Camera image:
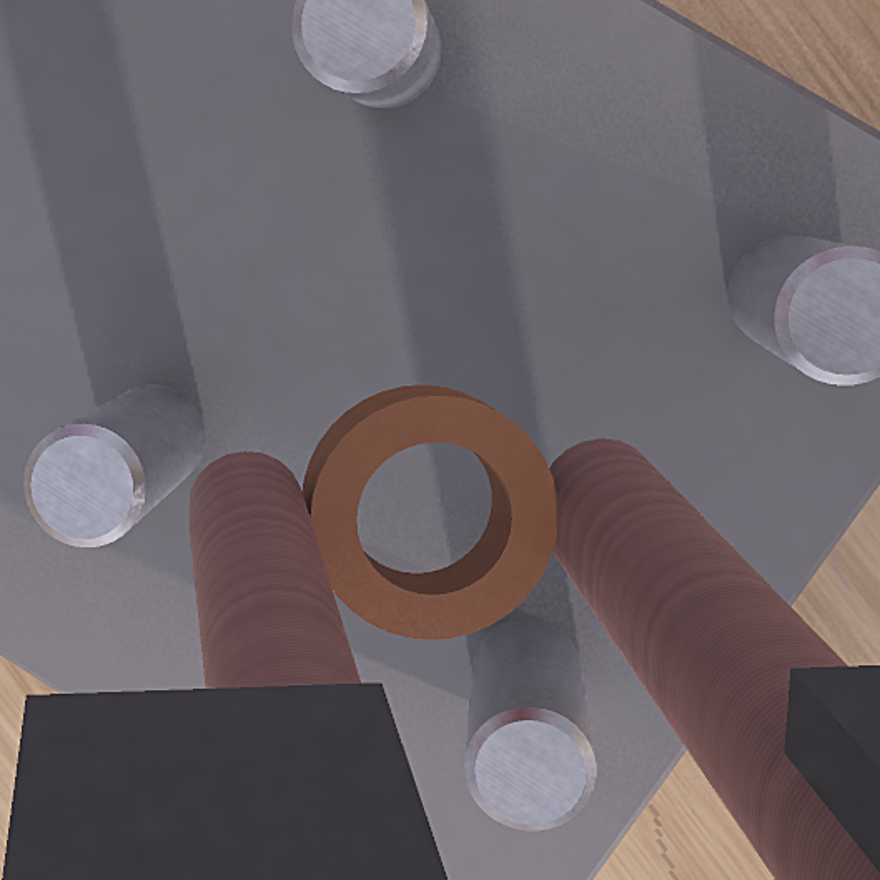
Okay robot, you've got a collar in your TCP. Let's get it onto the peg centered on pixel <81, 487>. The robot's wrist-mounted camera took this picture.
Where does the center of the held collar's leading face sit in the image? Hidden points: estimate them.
(418, 501)
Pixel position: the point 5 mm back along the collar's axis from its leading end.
(427, 511)
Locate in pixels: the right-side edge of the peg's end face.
(133, 489)
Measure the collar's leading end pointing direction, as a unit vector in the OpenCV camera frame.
[0.00, -0.16, 0.99]
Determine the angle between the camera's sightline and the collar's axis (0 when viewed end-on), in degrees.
13
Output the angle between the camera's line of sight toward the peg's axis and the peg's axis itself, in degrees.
17
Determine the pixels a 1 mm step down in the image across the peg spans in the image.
10.2
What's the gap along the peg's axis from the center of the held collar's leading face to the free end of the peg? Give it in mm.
4.4 mm
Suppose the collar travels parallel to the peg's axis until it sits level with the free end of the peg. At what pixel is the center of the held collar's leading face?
(420, 493)
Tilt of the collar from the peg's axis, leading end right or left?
Left
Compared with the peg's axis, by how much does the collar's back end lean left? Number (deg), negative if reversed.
-12
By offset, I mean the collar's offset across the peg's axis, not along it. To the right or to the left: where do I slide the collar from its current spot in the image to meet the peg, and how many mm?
To the left, 32.5 mm
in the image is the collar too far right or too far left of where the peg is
too far right
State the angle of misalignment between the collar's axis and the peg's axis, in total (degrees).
12
